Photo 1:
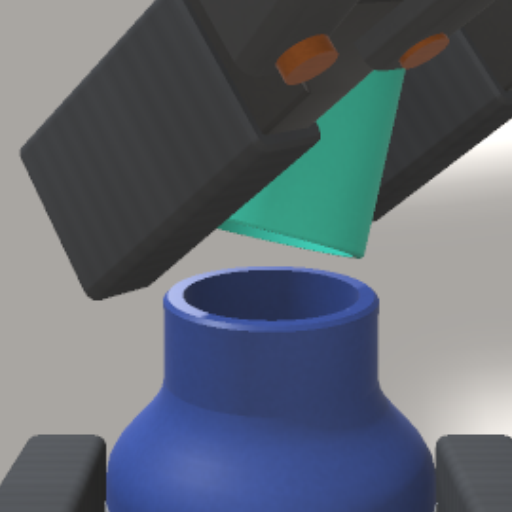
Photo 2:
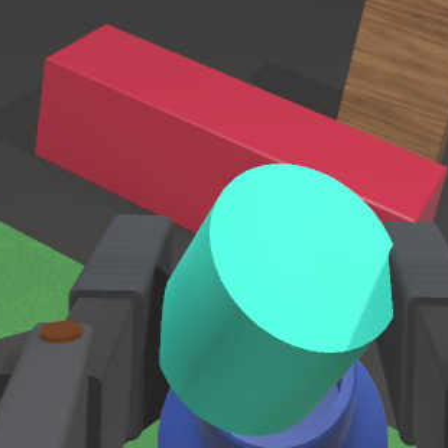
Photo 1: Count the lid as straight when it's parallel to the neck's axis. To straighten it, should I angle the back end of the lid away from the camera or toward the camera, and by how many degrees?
Toward the camera, 16 degrees
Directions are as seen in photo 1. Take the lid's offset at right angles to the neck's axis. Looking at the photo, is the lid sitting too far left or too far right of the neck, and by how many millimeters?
Too far left, 3.5 mm
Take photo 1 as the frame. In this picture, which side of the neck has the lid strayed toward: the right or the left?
It has strayed toward the left.
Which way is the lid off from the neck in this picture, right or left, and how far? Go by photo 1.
Left, 3.5 mm
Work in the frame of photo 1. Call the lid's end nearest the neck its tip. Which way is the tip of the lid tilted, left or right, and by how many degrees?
Left, 13 degrees
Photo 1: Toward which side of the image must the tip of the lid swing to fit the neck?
Right
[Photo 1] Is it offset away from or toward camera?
Toward
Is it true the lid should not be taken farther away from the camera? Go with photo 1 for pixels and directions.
No
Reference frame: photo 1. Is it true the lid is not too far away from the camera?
Yes
